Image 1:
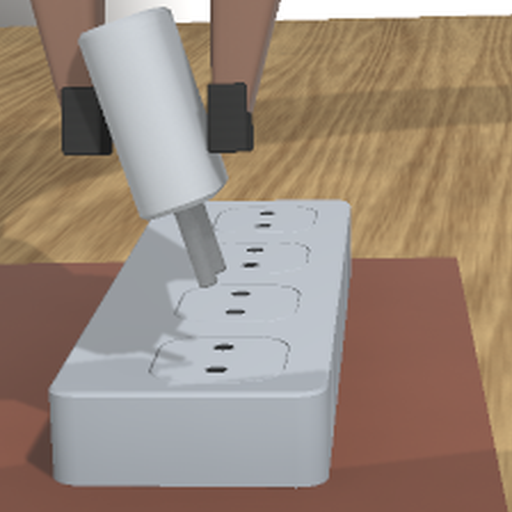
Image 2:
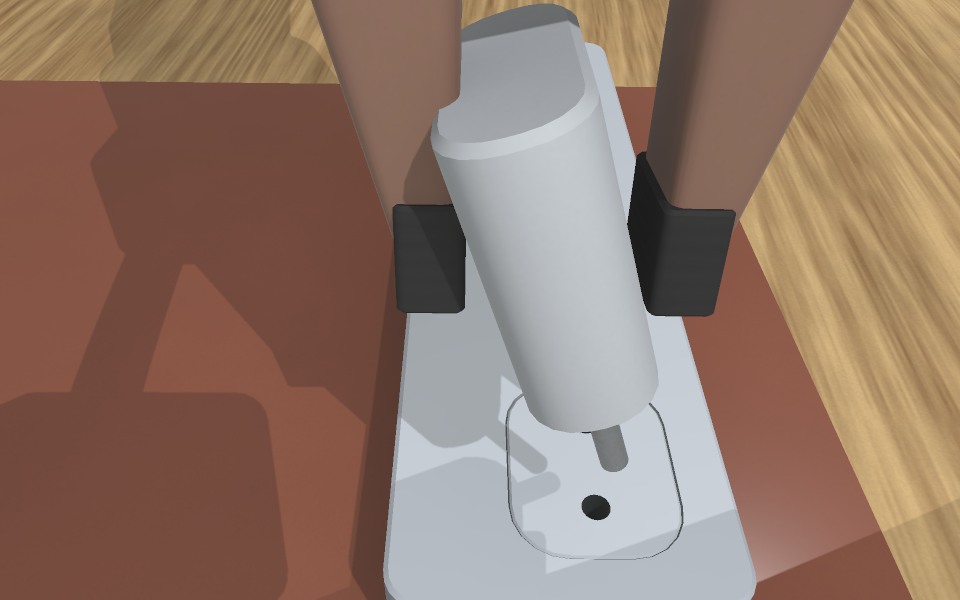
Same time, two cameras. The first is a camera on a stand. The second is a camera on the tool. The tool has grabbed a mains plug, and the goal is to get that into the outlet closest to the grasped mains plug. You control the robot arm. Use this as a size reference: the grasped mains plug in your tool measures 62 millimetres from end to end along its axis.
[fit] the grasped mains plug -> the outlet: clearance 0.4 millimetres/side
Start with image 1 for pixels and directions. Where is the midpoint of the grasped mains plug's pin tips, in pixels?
[214, 279]
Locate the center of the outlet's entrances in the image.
[220, 358]
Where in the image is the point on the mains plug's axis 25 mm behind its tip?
[178, 175]
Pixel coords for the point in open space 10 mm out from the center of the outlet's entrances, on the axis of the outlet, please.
[218, 317]
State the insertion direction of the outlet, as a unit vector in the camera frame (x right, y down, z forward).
[0.05, 0.96, 0.27]
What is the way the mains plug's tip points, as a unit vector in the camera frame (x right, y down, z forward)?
[0.34, 0.93, 0.13]
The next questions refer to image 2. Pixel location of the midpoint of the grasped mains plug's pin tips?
[607, 417]
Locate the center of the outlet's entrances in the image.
[590, 463]
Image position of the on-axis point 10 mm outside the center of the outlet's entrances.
[596, 429]
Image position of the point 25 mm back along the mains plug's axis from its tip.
[574, 302]
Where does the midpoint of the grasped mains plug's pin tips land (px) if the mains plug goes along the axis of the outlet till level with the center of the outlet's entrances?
[591, 488]
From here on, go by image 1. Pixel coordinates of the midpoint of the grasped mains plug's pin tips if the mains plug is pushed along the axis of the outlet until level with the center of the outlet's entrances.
[216, 365]
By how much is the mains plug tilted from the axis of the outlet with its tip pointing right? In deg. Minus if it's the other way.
17.3
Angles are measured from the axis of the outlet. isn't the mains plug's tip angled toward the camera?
yes
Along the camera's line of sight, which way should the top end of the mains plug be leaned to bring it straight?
Toward the camera
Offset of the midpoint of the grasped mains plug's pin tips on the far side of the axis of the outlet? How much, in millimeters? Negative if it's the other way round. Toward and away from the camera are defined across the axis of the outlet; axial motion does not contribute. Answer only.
-5.5
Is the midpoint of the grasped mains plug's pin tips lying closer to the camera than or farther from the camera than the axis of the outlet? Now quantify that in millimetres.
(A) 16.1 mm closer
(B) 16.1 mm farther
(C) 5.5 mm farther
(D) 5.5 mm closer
D
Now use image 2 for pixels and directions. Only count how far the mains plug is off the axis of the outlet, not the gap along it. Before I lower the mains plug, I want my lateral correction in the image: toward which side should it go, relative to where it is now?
The left.
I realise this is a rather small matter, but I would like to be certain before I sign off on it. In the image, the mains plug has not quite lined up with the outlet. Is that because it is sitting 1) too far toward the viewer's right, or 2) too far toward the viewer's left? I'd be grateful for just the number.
1
